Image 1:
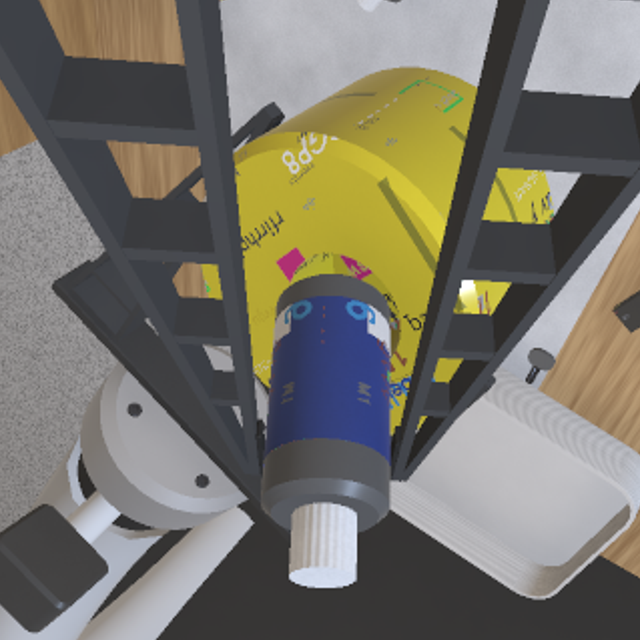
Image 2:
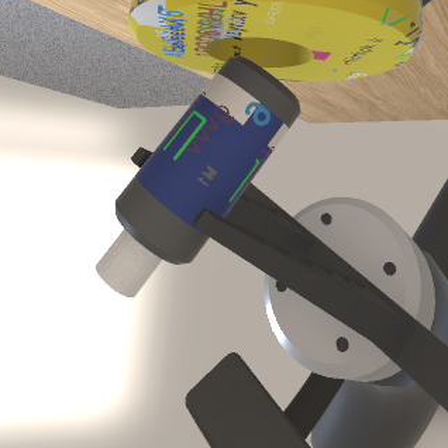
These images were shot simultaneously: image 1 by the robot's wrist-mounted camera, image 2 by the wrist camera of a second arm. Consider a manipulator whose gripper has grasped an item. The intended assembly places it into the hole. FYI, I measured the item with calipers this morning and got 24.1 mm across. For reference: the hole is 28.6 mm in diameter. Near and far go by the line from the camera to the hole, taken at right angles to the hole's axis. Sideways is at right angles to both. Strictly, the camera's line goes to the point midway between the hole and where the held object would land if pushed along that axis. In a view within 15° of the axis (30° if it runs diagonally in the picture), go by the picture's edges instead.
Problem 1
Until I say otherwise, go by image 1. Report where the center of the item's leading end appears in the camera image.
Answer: (333, 306)

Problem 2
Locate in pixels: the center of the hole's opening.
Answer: (343, 314)

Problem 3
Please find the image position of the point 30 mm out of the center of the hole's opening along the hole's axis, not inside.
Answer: (268, 386)

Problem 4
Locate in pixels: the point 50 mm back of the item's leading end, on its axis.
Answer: (324, 522)

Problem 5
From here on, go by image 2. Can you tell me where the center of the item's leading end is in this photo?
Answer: (268, 79)

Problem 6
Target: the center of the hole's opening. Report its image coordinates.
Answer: (259, 53)

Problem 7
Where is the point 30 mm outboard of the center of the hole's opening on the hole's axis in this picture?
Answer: (250, 172)

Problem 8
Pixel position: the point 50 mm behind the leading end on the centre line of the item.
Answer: (145, 241)

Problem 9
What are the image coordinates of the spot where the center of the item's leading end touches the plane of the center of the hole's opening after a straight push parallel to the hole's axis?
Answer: (270, 59)

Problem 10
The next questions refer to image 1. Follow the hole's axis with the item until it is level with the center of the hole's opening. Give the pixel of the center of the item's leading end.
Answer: (346, 293)

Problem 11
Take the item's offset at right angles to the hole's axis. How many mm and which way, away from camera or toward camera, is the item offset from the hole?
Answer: 5 mm toward the camera.

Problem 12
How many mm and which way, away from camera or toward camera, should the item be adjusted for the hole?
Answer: 5 mm away from the camera.

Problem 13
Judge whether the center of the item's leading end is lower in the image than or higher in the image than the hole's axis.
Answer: higher

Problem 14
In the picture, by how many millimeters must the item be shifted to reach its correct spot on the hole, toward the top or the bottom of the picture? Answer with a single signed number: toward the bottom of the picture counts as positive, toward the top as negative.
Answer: +3 mm

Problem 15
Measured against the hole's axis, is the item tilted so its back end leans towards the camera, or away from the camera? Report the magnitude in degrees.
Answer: towards, 2°

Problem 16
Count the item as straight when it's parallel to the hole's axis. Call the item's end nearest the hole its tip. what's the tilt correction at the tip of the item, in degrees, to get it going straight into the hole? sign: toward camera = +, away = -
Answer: +2°

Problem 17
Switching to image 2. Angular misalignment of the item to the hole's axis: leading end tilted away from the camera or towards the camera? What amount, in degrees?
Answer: towards, 4°
